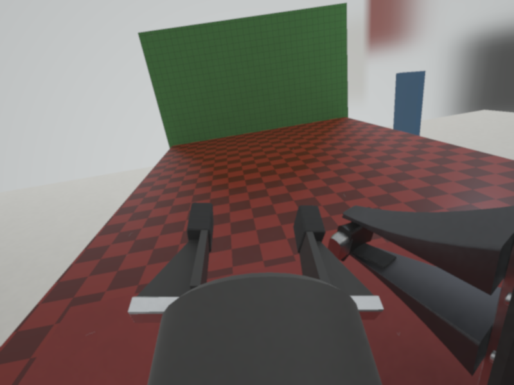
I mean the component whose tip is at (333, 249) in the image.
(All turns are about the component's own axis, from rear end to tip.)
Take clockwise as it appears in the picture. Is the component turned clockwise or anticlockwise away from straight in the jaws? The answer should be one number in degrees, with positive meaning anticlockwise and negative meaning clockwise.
-16

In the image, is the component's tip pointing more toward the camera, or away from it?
Toward
